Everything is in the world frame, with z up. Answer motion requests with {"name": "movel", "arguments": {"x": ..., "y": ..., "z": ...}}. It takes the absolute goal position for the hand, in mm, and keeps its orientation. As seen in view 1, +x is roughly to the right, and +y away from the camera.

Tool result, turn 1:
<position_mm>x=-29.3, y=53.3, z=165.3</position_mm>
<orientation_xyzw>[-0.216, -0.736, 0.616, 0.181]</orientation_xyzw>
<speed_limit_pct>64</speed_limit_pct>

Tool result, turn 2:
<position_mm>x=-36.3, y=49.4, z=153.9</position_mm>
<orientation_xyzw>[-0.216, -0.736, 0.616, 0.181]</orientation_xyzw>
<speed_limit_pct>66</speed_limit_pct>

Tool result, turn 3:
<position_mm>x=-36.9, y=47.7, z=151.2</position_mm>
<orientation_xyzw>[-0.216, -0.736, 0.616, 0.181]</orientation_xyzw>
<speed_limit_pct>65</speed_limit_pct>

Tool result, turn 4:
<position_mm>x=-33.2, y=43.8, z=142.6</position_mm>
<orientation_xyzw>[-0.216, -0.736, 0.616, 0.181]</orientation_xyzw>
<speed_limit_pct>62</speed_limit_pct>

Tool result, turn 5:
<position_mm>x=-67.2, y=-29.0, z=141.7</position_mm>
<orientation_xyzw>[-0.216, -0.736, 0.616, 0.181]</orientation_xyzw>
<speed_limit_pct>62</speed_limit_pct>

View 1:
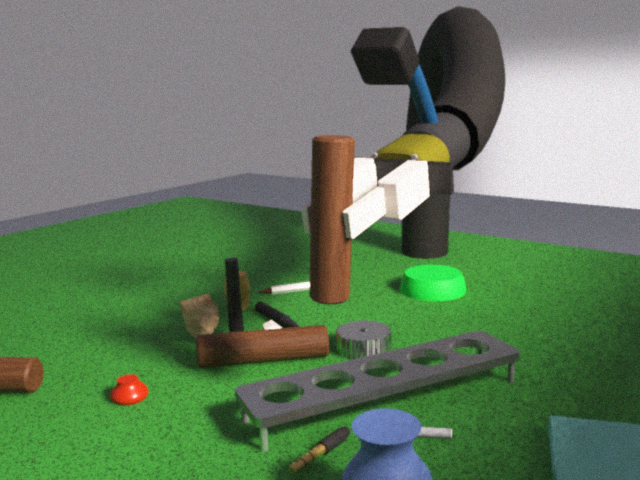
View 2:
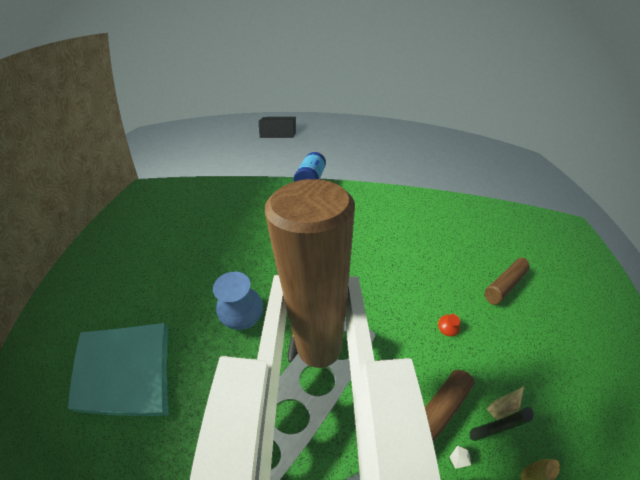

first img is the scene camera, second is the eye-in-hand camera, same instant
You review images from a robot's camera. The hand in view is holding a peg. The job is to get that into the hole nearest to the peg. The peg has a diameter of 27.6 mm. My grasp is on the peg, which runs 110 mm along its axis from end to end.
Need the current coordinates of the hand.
x=-67.2, y=-29.0, z=141.7

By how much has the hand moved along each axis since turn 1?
x=-37.9, y=-82.3, z=-23.6

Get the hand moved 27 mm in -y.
{"name": "movel", "arguments": {"x": -67.2, "y": -56.0, "z": 141.7}}
